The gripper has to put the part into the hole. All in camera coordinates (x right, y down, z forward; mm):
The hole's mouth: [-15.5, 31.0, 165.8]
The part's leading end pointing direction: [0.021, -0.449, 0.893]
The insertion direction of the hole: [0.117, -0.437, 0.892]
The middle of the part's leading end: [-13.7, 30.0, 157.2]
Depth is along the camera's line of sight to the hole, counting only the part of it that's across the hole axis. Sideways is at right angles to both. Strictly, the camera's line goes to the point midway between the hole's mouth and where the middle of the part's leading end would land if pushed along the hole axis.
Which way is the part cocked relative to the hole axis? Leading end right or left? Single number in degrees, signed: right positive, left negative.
-5
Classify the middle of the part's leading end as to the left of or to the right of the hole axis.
right
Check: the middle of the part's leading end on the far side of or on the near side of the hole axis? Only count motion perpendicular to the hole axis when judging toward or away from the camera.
near side
